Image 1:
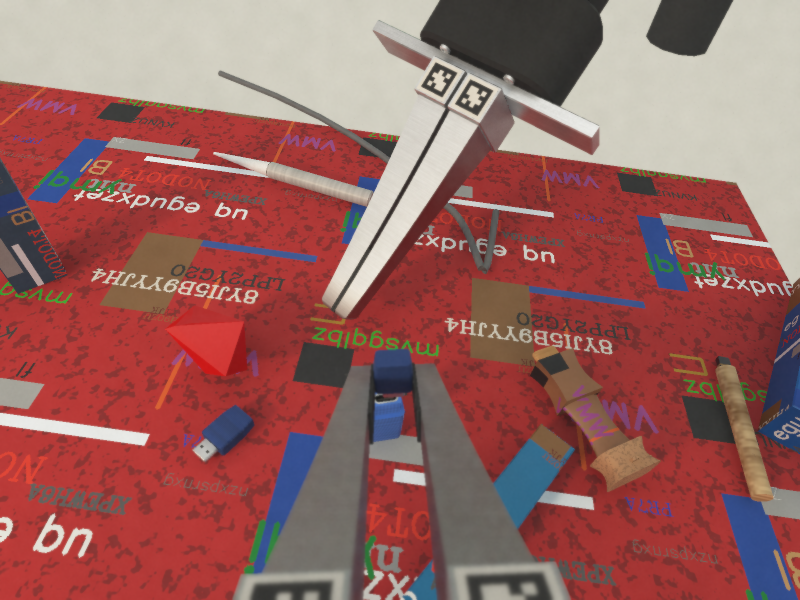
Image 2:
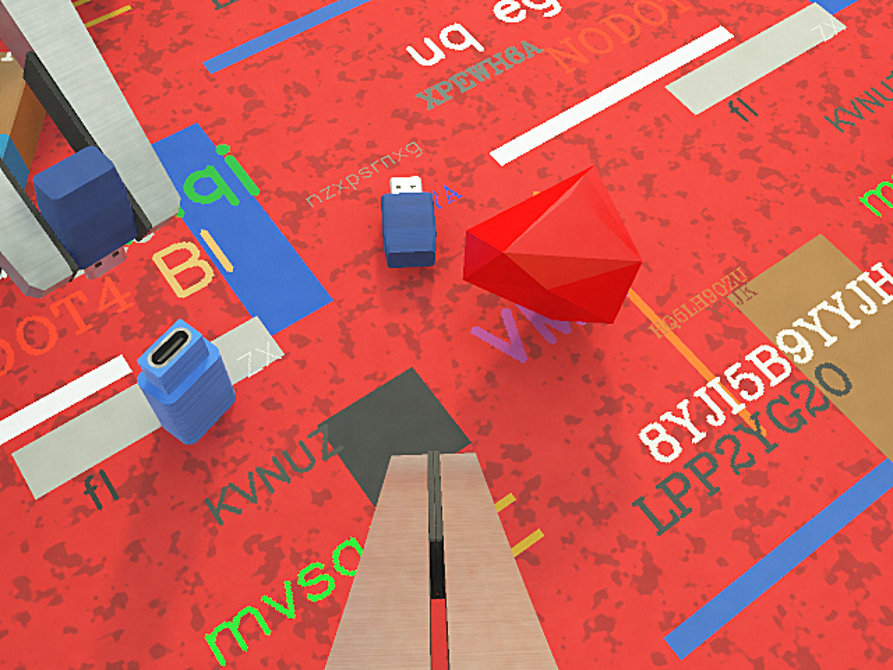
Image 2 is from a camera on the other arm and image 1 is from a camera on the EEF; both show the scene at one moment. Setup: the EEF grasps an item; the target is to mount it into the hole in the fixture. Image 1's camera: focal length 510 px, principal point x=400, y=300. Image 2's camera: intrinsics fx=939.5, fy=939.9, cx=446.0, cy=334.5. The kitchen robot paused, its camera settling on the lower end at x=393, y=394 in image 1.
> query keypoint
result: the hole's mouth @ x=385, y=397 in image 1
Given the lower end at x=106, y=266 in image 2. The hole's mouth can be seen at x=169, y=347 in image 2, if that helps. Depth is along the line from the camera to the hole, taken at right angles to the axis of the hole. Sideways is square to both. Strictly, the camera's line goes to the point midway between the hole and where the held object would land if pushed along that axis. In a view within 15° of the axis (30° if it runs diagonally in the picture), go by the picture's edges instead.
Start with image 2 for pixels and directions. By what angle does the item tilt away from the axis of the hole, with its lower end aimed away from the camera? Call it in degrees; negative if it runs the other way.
-2
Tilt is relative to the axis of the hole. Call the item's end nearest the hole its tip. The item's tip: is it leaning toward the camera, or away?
toward
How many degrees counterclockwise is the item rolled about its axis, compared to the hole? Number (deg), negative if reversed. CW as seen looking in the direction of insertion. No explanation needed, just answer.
-8
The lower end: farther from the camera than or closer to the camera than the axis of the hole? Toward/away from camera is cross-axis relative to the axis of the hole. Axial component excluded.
farther
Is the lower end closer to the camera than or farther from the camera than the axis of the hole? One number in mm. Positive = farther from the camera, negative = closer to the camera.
+9.2
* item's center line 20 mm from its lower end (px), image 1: x=392, y=365
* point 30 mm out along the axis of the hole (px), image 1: x=391, y=356
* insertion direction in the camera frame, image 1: [-0.09, 0.65, 0.76]
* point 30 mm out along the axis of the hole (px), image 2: x=130, y=263
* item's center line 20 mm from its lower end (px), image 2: x=80, y=192
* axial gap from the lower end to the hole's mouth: 19.8 mm
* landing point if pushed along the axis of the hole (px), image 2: x=134, y=320
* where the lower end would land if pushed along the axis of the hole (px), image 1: x=390, y=419
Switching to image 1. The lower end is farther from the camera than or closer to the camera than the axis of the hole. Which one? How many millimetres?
closer, 9.6 mm
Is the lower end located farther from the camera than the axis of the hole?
no
